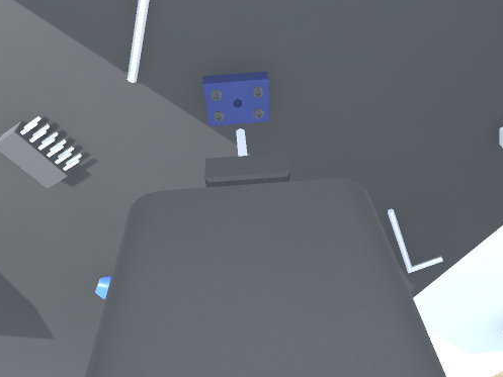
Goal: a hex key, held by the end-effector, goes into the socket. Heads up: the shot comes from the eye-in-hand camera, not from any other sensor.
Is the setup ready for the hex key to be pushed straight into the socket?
Yes. It's lined up and straight, so push it straight in.
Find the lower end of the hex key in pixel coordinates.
(240, 132)
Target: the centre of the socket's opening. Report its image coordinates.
(237, 103)
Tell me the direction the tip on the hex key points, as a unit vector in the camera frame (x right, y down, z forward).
[-0.09, -0.69, 0.72]
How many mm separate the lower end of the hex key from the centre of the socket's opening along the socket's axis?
27.7 mm
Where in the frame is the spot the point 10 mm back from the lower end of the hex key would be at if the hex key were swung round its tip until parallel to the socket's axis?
(241, 144)
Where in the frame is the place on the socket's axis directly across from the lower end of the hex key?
(240, 132)
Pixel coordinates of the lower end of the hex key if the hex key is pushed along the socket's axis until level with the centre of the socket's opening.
(237, 103)
